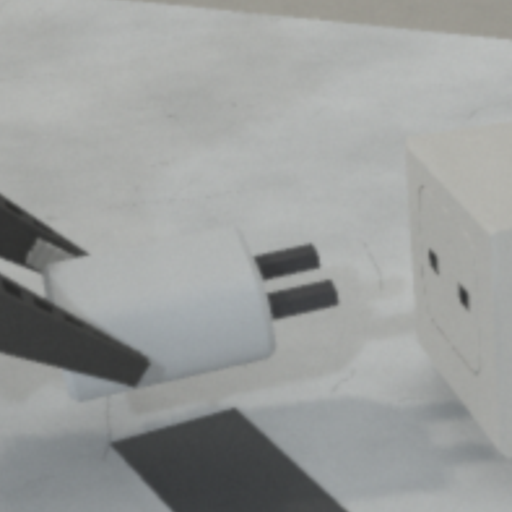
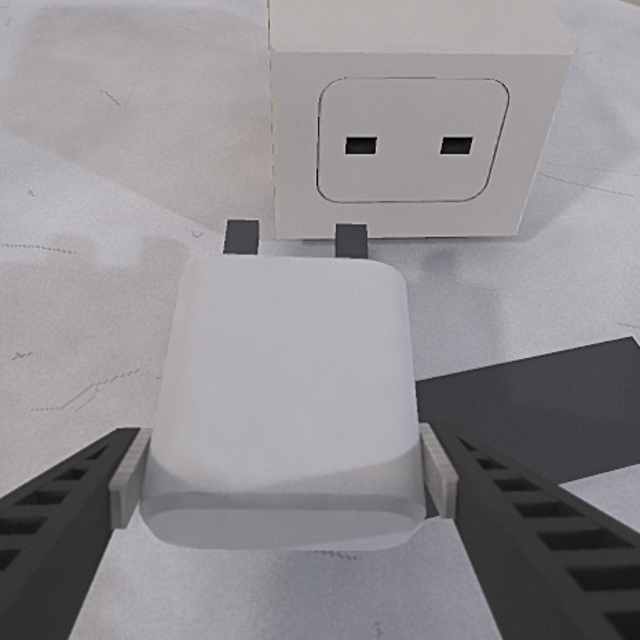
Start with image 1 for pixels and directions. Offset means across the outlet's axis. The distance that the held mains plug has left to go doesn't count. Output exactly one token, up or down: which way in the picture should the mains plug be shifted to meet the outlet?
down

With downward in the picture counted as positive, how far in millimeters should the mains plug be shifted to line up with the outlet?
+5.8 mm

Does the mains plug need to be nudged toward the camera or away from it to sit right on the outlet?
Toward it

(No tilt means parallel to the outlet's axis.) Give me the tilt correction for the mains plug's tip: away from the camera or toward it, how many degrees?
Away from the camera, 5°

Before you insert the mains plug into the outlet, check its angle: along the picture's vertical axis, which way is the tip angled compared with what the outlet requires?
Up

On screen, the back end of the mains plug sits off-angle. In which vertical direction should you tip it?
Up

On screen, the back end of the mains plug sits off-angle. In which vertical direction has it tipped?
Down
